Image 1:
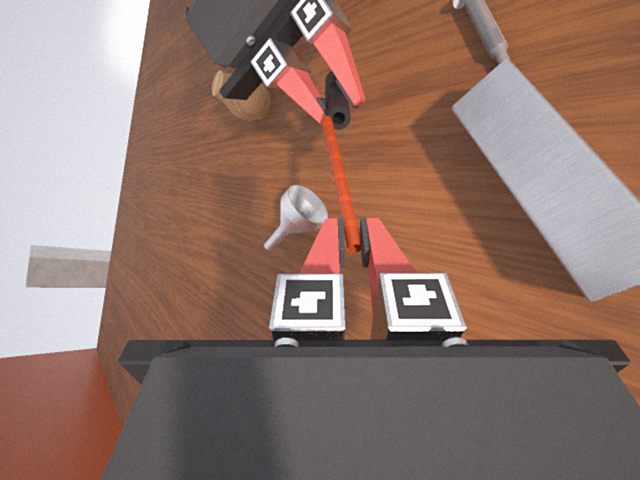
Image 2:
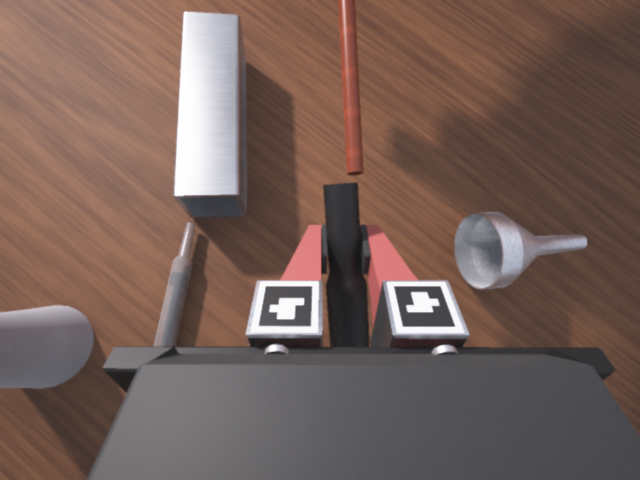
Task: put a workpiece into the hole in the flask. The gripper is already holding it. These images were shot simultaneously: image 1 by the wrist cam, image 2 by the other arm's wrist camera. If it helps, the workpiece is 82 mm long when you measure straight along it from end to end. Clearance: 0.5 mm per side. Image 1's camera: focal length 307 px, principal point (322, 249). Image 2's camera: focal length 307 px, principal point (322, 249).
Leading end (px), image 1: (326, 120)
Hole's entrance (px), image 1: (338, 118)
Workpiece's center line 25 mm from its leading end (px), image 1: (333, 150)
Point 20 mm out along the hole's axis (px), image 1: (340, 134)
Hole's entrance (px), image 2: (340, 183)
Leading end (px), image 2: (355, 173)
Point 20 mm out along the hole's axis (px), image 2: (336, 122)
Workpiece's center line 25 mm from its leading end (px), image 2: (351, 97)
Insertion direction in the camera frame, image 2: [0.07, 0.97, 0.21]
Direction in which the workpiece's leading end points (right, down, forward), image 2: [0.05, 1.00, 0.00]
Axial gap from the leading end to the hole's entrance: 3.0 mm
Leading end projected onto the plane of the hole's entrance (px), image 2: (355, 182)
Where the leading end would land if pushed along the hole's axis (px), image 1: (326, 118)
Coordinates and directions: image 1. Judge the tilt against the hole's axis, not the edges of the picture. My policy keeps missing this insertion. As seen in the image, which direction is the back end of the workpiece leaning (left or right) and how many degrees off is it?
Right, 7 degrees
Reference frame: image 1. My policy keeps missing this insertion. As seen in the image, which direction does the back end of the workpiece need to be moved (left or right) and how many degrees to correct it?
Left, 7 degrees
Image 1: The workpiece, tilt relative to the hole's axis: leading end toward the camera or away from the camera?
Toward
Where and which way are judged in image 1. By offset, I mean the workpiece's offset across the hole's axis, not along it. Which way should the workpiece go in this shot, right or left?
It should go right.
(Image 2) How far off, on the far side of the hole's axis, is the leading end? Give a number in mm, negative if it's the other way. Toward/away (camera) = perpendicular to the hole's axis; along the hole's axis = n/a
-3.8
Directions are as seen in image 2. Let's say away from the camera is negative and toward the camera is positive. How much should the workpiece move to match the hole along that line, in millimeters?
-3.8 mm
